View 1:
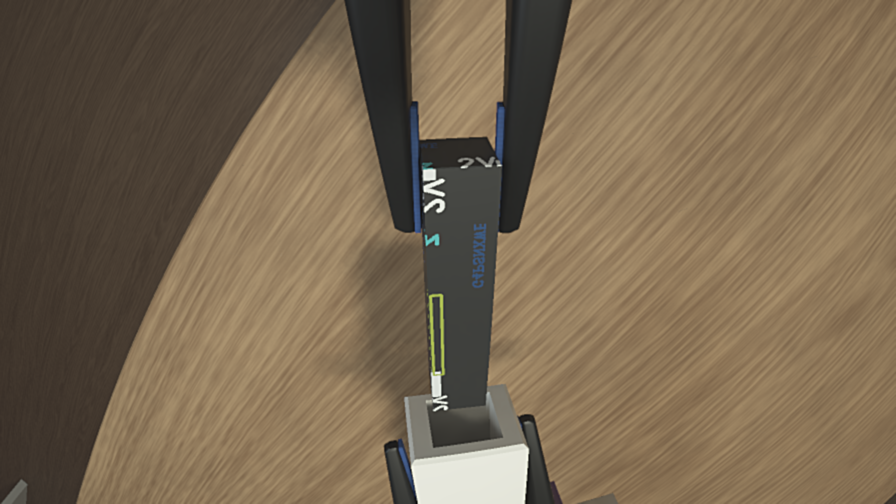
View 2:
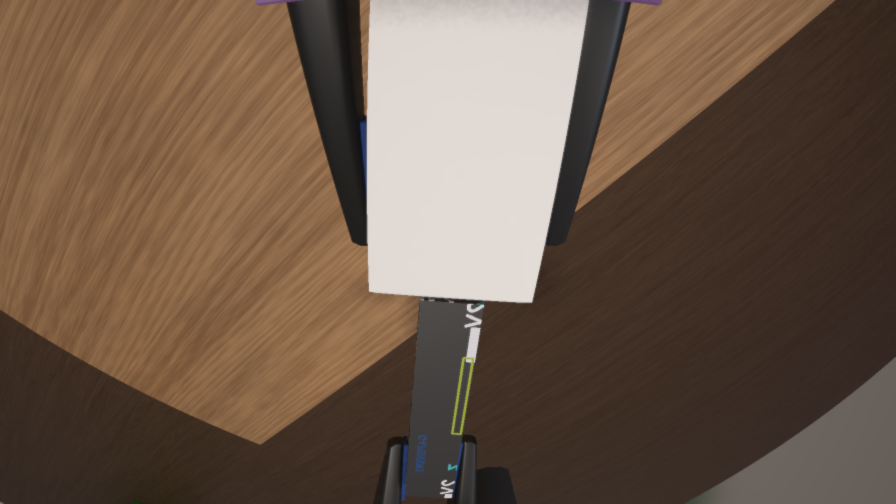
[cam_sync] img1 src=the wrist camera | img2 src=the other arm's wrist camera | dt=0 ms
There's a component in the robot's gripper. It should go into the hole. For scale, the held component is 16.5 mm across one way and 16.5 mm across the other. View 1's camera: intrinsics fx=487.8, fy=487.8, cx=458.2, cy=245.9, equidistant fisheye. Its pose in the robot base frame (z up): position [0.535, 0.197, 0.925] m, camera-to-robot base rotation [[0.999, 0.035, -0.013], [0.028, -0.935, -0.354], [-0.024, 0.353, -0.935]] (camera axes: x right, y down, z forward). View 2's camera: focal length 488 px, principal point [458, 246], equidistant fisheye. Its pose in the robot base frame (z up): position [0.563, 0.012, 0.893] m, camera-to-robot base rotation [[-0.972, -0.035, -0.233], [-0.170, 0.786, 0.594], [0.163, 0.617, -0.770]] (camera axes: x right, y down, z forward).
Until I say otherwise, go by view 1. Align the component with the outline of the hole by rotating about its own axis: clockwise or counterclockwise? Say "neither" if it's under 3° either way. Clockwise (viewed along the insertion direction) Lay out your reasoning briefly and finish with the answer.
Across its leading end, its midline runs from [431, 391] to [481, 386]
Matched to the hole, that would run from [431, 391] to [481, 385]
So it's rolled about 1° clockwise
=> neither
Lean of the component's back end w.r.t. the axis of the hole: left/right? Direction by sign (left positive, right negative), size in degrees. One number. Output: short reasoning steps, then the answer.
Leading end at [456, 388]
50 mm back along its center line: [457, 266]
If it were straight, that would be at [447, 250]
The difference has a component of 8.9 px right
At about 3.79 px/mm, that's 8.9 / 3.79 = 2.3 mm
Its back end leans asin(2.3 / 50) = 3° that way, so its leading end points left
=> -3
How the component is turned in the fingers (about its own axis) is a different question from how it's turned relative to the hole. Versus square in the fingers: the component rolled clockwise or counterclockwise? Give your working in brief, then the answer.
Across its leading end, its midline runs from [431, 391] to [481, 386]
Square in the fingers, that would run from [431, 388] to [481, 388]
So it's rolled about 8° counterclockwise
=> counterclockwise
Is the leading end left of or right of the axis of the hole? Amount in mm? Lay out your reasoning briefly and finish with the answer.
Leading end at [456, 388], hole at [462, 418]
Gap along the axis ≈ 11.1 mm
Pushed straight in, it lands at [458, 412]
Its miss has a component of 4.3 px left
Scale that way ≈ 2.98 px/mm
Offset = 4.3 / 2.98 = 1.4 mm
=> left, 1.4 mm
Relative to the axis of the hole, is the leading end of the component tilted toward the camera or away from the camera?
away
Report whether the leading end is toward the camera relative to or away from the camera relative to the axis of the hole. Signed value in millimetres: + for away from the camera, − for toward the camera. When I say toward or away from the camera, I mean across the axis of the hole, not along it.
3.1
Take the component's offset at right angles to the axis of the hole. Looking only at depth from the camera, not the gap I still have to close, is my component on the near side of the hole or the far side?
It's on the far side.
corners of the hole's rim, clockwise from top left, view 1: [425, 400], [489, 392], [503, 437], [432, 448]
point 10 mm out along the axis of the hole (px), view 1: [461, 397]
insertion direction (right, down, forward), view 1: [0.05, 0.90, 0.43]
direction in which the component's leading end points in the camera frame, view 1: [-0.01, 0.82, 0.57]
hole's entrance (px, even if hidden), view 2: [450, 259]
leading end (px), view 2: [451, 286]
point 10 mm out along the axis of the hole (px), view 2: [447, 290]
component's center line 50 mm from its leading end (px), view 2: [435, 420]
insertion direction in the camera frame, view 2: [0.08, -0.83, -0.55]
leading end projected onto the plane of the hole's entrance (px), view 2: [454, 253]
